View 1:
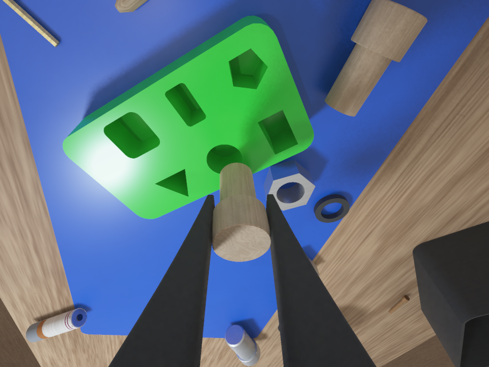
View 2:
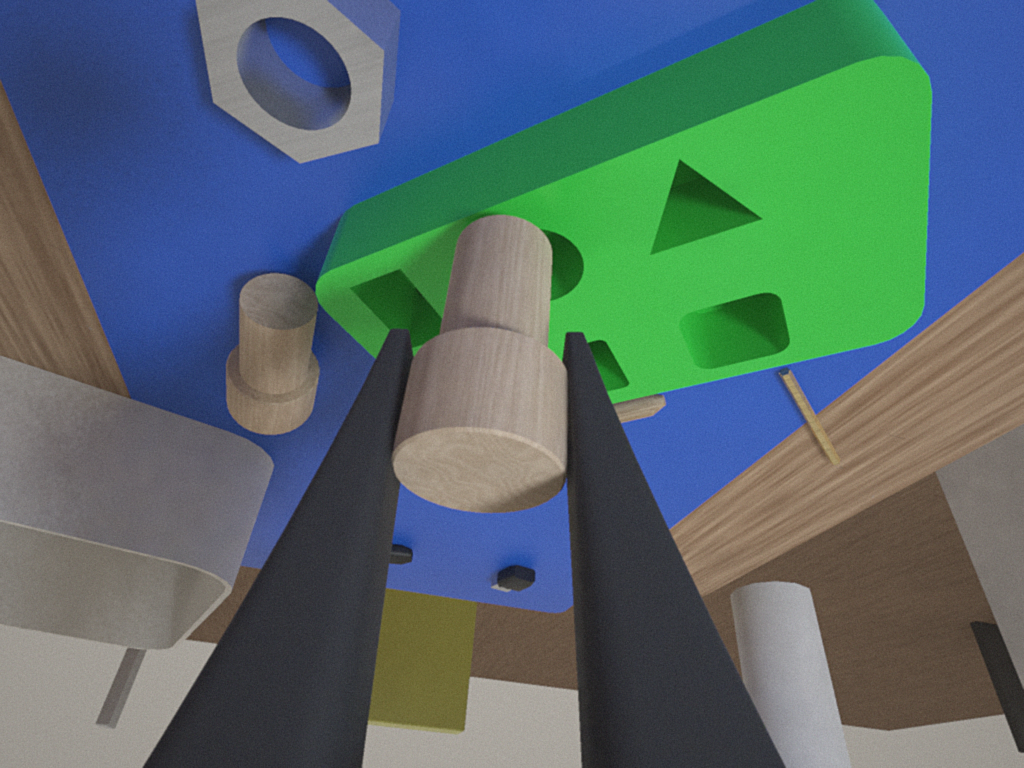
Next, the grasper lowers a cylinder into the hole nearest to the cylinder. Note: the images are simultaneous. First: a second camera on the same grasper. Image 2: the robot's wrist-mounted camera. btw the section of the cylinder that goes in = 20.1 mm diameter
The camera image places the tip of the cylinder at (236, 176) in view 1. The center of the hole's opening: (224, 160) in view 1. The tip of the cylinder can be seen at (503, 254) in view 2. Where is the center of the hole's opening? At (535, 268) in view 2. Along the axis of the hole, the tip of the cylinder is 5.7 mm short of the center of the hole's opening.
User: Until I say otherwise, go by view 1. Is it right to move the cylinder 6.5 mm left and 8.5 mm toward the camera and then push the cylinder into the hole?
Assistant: Yes. It's already straight, so go ahead.
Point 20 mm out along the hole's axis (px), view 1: (225, 180)
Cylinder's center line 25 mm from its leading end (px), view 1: (238, 204)
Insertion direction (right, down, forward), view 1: [-0.07, -0.63, 0.77]
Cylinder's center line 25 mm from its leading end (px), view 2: (493, 346)
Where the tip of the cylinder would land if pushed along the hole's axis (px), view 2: (505, 236)
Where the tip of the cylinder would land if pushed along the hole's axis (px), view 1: (235, 170)
